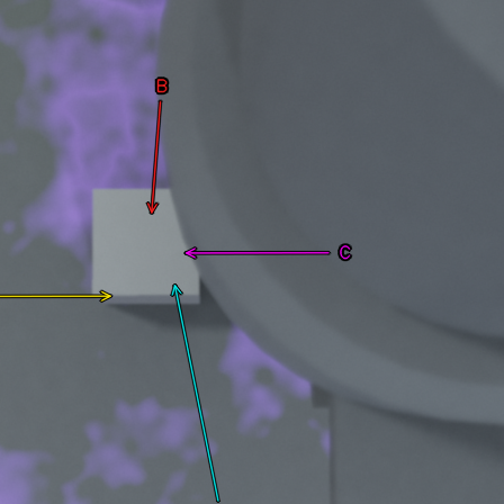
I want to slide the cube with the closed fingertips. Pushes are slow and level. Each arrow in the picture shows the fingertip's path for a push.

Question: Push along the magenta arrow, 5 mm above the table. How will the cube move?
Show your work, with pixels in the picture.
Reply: The push goes from (328, 252) to (186, 253).
In the picture, it goes mostly left.
The center of mass is at (149, 249). Projected to the push's height, it's at (150, 253).
The push's line passes through the center of mass.
Pushing left, through the center of mass, slides it with almost no turn.
Answer: It slides along with almost no turn.
